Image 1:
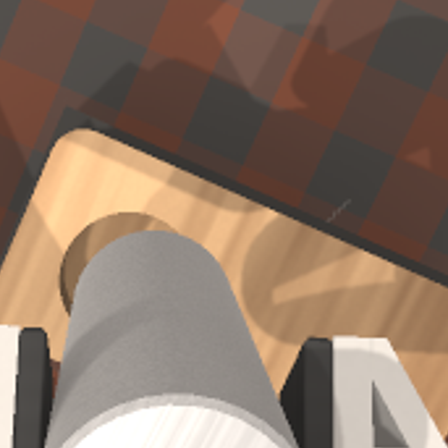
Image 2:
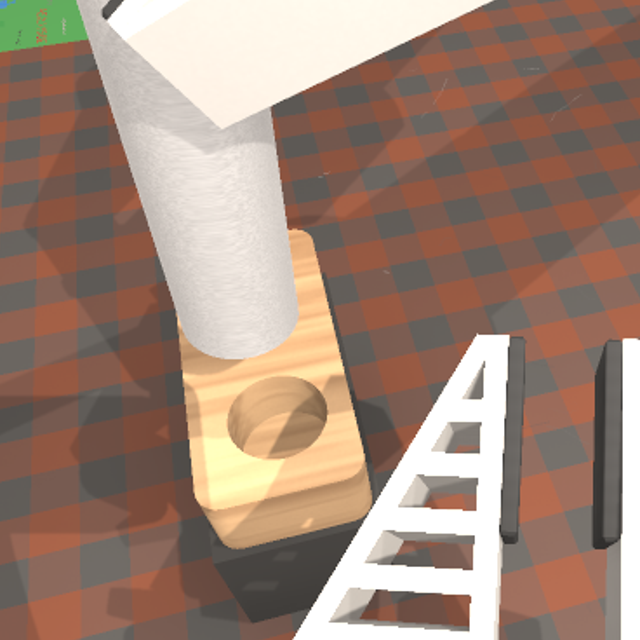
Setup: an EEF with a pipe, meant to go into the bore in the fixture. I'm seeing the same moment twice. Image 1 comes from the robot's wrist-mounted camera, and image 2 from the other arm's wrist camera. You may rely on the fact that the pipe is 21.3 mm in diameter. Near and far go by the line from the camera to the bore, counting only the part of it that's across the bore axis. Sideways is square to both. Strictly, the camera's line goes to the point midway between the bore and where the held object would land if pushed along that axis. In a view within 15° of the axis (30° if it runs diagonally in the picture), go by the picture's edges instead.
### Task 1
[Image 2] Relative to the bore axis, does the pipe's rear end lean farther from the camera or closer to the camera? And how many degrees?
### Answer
farther, 2°

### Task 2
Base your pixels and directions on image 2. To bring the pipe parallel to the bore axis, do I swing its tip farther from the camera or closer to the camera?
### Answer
farther

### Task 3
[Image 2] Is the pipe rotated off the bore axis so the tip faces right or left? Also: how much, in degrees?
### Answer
left, 4°

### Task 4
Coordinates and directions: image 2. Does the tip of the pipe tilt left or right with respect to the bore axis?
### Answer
left

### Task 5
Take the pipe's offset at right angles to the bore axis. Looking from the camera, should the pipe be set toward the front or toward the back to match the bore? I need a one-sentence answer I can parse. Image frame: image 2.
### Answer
It should be set toward the front.

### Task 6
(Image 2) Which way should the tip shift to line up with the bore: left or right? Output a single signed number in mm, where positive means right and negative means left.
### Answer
0.4
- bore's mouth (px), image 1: x=127, y=281
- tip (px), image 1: x=152, y=309
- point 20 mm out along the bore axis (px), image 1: x=127, y=296
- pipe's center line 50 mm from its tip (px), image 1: x=163, y=416
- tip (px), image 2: x=240, y=315
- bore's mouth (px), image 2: x=277, y=416
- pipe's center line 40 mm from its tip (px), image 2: x=197, y=126
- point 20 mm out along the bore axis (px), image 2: x=258, y=360
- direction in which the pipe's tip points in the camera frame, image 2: [-0.07, 0.60, 0.79]
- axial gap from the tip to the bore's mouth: 30.2 mm
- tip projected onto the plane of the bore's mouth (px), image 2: x=271, y=404
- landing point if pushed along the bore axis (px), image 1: x=149, y=285
